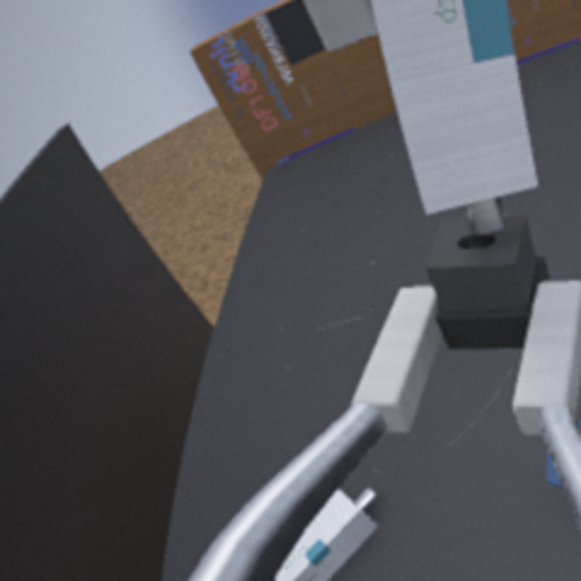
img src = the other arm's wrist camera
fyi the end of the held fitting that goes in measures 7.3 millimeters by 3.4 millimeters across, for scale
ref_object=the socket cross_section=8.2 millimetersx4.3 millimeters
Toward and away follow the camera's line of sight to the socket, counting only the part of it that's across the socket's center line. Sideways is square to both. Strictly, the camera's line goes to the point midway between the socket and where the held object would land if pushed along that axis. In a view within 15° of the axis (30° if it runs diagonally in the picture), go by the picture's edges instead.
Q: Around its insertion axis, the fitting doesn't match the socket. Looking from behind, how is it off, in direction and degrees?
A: Counter-clockwise by 20°
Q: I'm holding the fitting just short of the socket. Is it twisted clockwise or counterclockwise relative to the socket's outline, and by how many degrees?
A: Counterclockwise, 20 degrees.
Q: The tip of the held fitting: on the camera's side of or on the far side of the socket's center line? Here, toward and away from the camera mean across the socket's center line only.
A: Camera's side
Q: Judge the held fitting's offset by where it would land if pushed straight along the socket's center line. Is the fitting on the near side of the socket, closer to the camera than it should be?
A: Yes
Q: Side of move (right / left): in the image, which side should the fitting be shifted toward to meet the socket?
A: Left
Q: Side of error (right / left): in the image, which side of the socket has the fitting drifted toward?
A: Right
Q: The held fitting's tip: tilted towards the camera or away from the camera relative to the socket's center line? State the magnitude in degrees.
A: 5° towards
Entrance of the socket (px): (476, 241)
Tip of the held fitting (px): (488, 228)
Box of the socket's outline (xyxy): [457, 233, 495, 248]
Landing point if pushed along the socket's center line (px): (493, 242)
